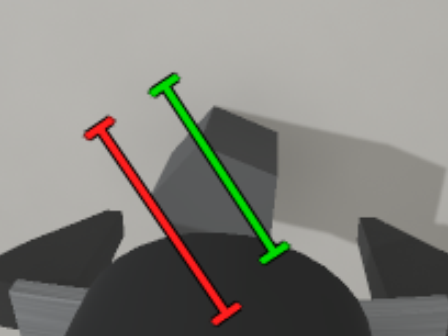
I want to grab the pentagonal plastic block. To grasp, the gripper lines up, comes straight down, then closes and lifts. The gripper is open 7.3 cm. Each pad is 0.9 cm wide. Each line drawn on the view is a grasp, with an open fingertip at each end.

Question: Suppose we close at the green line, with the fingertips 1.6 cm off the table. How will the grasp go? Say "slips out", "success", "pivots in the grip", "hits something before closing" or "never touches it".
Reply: success
